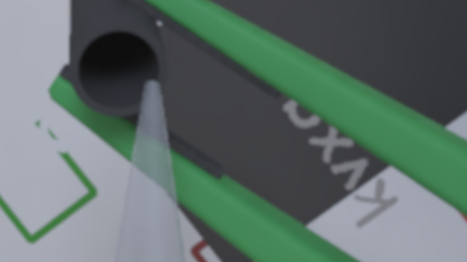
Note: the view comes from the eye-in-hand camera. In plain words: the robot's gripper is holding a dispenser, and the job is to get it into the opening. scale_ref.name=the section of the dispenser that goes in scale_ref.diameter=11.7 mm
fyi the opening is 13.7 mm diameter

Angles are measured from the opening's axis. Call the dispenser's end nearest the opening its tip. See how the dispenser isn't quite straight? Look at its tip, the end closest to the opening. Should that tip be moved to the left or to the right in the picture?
Left

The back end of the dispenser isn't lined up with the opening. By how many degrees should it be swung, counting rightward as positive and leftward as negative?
+8°

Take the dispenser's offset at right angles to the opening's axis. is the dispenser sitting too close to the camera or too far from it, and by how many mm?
too far from the camera, 1.5 mm

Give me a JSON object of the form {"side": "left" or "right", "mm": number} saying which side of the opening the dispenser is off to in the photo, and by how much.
{"side": "right", "mm": 5.0}

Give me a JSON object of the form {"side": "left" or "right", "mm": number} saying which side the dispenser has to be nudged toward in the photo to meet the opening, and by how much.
{"side": "left", "mm": 5.0}

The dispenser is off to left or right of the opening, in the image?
Right

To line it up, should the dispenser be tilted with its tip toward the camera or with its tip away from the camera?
Tilt it 24° with its tip away from the camera.
